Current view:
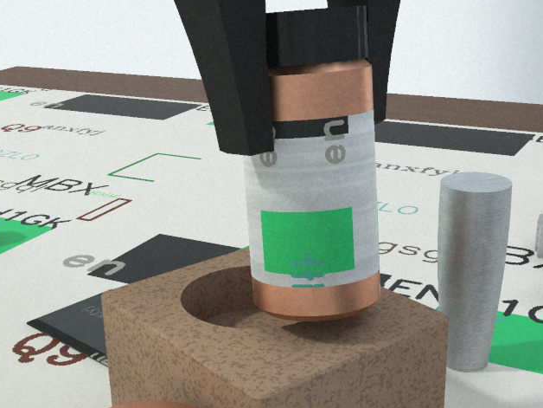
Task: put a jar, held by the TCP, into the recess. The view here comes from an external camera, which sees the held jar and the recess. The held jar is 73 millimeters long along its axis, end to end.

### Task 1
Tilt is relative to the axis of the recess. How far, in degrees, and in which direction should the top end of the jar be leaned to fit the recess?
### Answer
3° to the right
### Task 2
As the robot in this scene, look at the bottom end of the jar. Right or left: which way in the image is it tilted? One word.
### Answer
right
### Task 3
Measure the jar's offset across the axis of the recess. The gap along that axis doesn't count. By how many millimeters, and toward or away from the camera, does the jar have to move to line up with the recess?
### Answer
14.9 mm away from the camera.
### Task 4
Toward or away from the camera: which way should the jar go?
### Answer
Away from the camera
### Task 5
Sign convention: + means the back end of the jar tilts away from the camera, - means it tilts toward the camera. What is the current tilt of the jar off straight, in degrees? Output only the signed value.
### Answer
+7
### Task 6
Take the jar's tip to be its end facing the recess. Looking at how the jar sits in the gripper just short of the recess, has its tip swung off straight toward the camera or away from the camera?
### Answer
Its tip has swung 7° toward the camera.
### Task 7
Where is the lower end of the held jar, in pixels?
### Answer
(316, 303)
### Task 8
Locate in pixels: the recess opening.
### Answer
(255, 294)
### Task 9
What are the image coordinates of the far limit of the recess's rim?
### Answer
(257, 265)
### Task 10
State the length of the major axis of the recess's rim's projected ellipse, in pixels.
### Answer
151
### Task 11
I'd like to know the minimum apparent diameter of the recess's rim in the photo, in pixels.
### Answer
63
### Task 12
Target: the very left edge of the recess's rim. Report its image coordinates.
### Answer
(180, 295)
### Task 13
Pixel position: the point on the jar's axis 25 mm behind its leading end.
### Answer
(311, 208)
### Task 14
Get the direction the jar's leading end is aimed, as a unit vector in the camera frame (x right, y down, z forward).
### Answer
[0.08, 0.97, 0.24]
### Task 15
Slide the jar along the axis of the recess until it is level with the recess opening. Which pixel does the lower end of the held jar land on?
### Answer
(316, 317)
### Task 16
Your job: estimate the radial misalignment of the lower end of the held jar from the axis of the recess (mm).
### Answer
22.1
